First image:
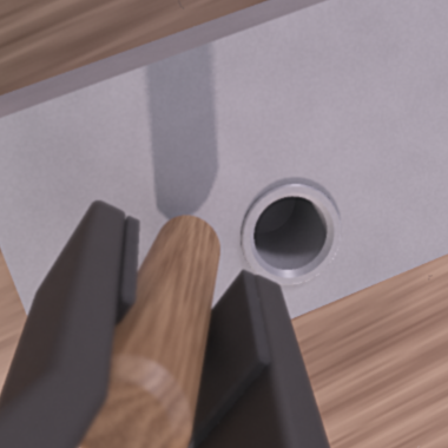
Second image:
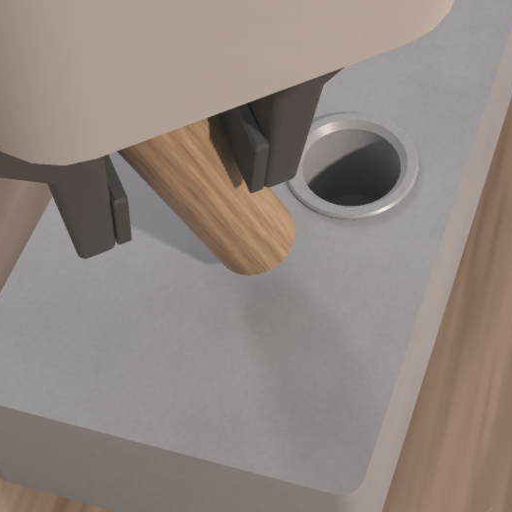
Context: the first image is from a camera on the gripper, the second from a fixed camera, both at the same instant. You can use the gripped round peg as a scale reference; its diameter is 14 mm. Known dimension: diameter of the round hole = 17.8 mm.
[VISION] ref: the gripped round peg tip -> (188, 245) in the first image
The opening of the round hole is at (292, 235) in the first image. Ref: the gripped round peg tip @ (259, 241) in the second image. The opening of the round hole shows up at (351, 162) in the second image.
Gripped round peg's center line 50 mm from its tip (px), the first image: (148, 363)
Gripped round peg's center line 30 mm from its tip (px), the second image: (188, 159)
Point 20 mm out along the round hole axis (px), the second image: (348, 88)
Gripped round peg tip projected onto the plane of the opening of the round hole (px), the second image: (261, 253)
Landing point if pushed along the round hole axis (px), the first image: (185, 238)
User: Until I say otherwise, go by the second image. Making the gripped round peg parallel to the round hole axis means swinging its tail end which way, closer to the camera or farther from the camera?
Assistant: Farther
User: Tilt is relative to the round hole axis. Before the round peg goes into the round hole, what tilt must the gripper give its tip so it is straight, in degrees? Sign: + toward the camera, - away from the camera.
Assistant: +8°
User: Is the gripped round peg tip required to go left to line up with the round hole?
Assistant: No
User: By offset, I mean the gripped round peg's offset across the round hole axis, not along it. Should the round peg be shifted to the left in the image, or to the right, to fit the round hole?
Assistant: It should be shifted to the right.
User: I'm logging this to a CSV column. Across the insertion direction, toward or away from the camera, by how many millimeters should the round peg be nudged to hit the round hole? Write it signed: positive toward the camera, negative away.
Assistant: -18.4
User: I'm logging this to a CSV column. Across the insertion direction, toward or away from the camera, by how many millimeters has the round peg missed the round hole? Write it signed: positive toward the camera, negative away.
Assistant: 18.4
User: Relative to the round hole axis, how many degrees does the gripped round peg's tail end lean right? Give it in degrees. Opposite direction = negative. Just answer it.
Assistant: -17
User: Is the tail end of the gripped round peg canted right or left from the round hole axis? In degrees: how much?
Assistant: Left, 17°
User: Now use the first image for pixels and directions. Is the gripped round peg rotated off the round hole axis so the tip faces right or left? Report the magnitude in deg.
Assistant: Right, 17°
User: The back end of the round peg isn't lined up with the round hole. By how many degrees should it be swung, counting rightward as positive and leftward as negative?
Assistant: +17°
